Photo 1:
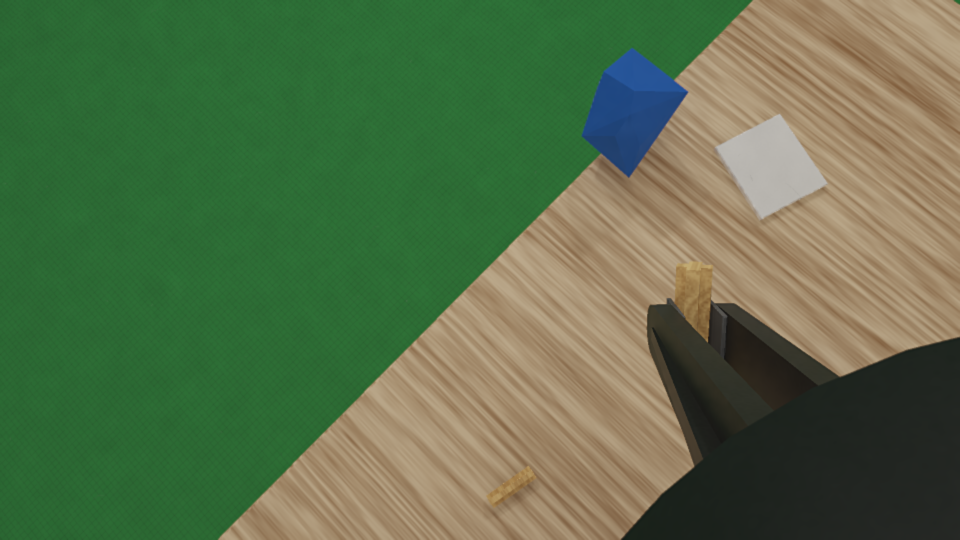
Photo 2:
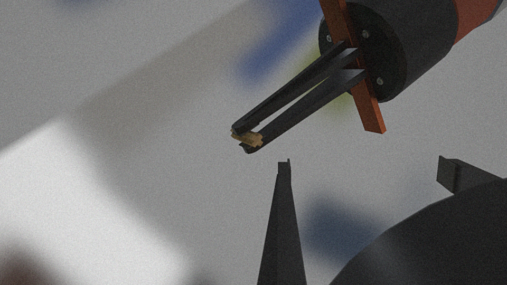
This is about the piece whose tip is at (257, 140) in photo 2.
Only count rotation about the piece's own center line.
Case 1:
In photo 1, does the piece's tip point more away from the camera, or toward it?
away
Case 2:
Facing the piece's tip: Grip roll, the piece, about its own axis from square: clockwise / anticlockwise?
anticlockwise
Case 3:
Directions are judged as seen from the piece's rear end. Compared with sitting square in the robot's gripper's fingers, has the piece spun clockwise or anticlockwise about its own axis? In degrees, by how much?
clockwise, 20°
